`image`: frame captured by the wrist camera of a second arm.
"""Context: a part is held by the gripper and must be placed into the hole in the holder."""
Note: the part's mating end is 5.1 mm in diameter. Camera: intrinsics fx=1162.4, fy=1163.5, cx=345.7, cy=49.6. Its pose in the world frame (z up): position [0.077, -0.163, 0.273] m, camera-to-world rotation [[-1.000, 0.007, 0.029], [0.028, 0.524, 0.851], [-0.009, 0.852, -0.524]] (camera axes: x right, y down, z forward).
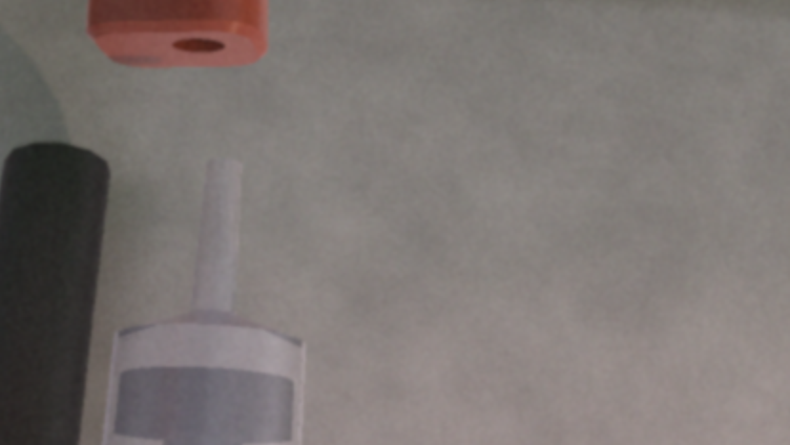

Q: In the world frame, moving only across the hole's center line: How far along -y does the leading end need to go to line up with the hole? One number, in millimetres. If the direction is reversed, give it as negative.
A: 3.9

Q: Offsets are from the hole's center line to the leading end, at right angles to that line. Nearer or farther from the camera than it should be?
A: farther

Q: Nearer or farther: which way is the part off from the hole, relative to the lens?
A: Farther

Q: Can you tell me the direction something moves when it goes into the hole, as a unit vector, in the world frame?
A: [0.00, -0.28, -0.96]

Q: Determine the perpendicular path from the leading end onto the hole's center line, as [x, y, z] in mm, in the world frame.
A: [2.8, -3.9, 1.2]

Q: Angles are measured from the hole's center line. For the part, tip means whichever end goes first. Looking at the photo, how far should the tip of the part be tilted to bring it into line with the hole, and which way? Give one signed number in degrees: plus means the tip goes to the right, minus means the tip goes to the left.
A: -3°

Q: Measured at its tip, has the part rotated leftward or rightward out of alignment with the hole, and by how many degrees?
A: Rightward, 3°

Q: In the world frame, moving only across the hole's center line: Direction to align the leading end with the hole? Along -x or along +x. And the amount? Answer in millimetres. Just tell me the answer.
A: 2.8 mm +x

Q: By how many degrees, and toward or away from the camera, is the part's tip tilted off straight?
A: 8 degrees, away from the camera.

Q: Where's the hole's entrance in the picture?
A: (198, 45)

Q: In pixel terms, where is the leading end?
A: (224, 163)

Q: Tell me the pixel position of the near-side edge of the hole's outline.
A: (198, 38)

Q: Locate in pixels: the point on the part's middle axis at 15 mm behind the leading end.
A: (214, 289)

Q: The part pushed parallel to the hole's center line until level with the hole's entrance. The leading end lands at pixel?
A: (226, 54)

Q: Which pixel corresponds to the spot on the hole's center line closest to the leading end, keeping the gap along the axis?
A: (195, 157)
